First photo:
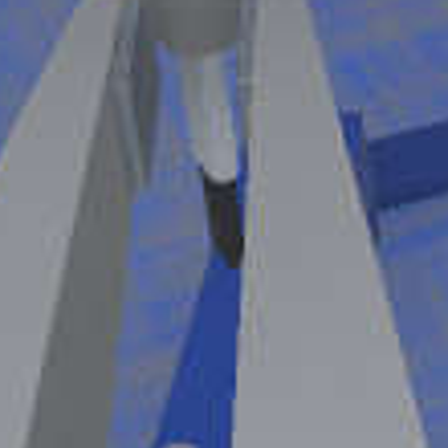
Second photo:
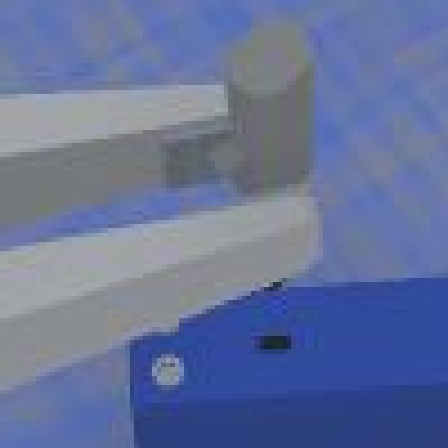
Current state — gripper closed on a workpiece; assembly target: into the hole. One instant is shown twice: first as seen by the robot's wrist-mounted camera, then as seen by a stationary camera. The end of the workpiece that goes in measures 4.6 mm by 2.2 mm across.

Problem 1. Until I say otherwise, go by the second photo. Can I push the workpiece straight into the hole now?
Not yet. Tilt the workpiece's back end 4.6° further from the camera, pivoting on its leading end. Turn it 39.1° clockwise, as seen from its back end. Shift the workpiece 0.8 mm to the left and 1.3 mm further from the camera. Then push it straight in.

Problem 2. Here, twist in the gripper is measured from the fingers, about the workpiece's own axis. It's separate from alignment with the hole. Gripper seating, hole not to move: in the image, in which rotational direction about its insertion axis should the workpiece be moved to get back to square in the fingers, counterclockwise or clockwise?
Clockwise

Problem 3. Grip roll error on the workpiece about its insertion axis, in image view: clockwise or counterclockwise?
counterclockwise

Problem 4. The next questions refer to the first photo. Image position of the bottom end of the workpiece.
(229, 254)

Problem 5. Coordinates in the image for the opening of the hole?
(247, 367)

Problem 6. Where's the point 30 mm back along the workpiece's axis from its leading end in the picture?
(199, 53)

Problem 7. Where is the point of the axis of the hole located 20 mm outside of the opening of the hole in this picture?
(218, 262)

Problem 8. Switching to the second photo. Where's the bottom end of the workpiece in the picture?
(277, 279)

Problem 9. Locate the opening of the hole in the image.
(274, 344)

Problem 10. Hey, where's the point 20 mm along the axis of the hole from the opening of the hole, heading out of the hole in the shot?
(271, 273)

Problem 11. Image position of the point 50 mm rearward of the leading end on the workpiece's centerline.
(271, 107)

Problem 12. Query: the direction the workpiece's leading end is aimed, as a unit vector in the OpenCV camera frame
[-0.05, 0.49, 0.87]

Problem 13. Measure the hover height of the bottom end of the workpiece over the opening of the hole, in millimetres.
20.6 mm

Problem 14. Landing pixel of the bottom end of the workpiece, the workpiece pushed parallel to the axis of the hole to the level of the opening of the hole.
(280, 351)

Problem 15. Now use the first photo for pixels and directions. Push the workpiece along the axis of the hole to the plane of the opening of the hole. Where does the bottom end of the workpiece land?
(259, 363)

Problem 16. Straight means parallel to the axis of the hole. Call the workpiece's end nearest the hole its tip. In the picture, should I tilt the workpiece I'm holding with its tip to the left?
No

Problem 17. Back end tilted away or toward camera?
toward

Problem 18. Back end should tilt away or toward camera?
away
